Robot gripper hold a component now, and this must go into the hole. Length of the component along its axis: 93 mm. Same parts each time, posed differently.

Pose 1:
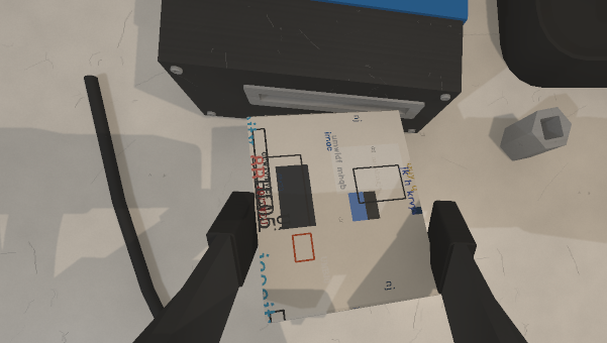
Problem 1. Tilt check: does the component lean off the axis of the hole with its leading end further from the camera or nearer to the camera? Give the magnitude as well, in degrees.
further, 15 degrees
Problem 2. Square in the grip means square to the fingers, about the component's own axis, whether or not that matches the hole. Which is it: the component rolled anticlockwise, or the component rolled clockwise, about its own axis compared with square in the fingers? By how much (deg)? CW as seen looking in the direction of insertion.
clockwise, 7 degrees
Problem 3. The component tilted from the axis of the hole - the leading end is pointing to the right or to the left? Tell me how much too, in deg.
left, 11 degrees
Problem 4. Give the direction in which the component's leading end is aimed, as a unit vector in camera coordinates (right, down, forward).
[-0.17, -0.95, 0.28]

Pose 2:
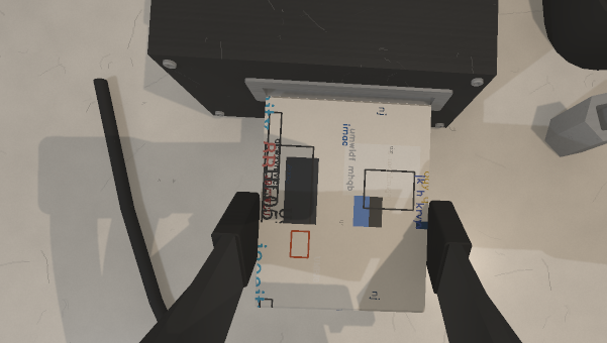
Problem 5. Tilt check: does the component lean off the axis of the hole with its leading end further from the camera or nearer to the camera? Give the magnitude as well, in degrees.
0 degrees
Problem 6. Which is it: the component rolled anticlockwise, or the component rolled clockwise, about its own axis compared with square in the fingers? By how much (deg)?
0 degrees
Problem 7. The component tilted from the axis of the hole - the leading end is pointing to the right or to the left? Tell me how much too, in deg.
0 degrees
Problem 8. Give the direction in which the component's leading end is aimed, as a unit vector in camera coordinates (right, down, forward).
[0.04, -1.00, 0.04]

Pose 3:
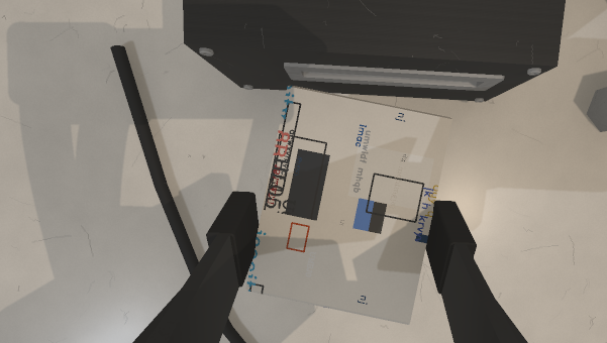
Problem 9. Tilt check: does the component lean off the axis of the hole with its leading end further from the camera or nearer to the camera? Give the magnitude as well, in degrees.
further, 8 degrees
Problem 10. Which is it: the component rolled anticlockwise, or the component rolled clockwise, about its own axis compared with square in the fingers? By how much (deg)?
anticlockwise, 3 degrees
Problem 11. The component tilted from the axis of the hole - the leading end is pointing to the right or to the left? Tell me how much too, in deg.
right, 9 degrees
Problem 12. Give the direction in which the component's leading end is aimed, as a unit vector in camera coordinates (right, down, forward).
[0.20, -0.98, -0.01]

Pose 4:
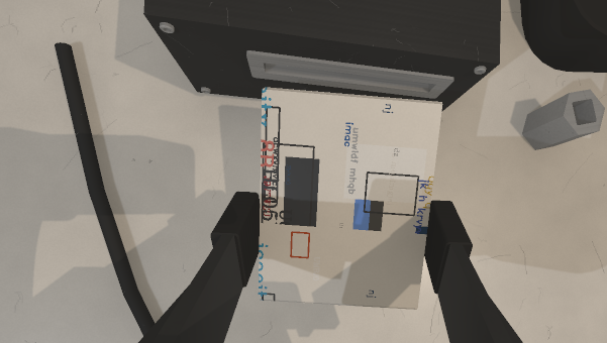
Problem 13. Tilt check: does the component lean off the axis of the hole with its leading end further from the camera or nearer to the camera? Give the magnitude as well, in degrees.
nearer, 15 degrees
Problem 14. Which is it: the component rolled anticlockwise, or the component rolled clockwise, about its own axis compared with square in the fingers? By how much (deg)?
0 degrees
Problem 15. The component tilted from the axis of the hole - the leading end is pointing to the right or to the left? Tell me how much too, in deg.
right, 2 degrees
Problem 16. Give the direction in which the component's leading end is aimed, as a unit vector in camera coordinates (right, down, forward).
[0.08, -0.98, -0.21]

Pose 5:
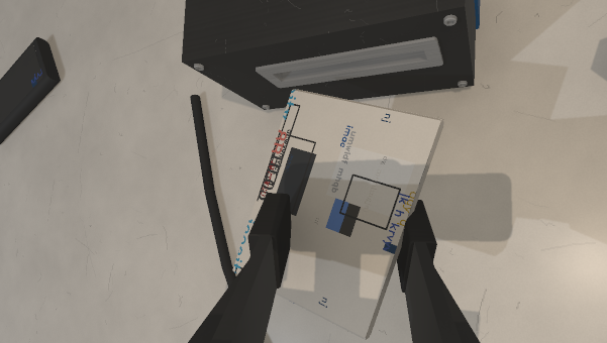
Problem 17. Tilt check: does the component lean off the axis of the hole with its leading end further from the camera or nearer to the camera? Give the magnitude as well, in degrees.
nearer, 6 degrees
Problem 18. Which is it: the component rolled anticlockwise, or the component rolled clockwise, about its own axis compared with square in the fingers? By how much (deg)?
anticlockwise, 26 degrees
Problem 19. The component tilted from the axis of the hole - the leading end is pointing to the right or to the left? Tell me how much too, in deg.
right, 16 degrees
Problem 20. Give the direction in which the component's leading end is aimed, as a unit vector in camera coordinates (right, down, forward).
[0.32, -0.95, -0.04]

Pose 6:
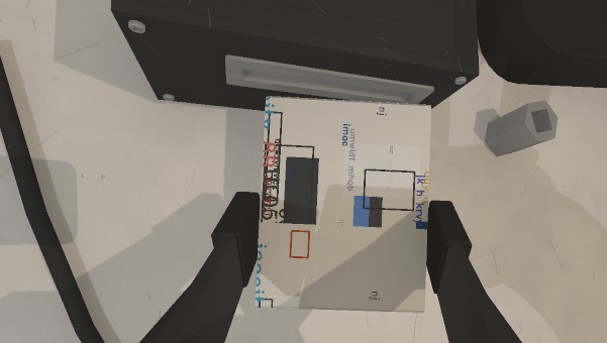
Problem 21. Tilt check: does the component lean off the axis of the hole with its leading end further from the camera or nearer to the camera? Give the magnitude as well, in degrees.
nearer, 2 degrees
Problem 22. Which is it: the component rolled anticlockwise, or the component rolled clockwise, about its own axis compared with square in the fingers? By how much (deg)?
0 degrees
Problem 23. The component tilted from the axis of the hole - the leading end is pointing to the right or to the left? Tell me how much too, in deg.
right, 3 degrees
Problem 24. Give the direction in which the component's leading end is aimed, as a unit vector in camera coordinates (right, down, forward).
[0.04, -1.00, 0.04]

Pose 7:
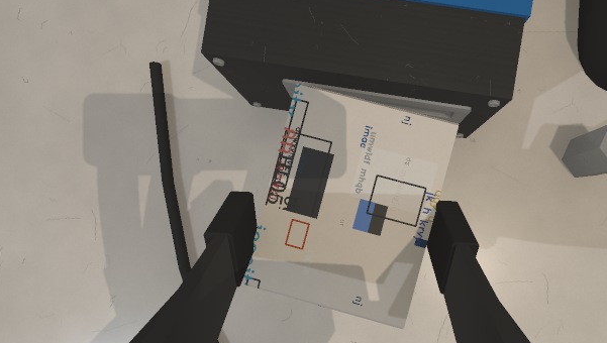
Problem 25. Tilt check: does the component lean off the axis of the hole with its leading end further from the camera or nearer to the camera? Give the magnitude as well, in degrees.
0 degrees
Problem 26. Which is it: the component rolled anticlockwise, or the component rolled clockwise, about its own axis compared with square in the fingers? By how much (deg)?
anticlockwise, 4 degrees
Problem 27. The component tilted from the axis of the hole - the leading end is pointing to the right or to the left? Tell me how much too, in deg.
right, 6 degrees
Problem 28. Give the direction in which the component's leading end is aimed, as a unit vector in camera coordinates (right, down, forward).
[0.26, -0.97, 0.00]

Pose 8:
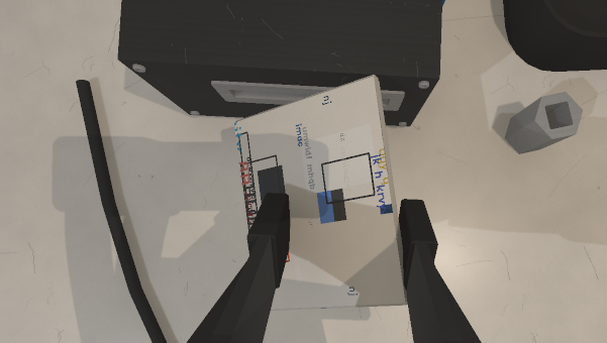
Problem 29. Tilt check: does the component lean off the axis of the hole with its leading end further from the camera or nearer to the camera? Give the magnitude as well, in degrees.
further, 2 degrees
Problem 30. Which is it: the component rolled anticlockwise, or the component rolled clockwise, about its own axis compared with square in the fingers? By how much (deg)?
anticlockwise, 27 degrees
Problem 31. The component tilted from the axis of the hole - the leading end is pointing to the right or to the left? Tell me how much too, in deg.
left, 10 degrees
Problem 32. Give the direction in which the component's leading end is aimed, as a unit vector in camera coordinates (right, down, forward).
[-0.13, -0.99, 0.04]
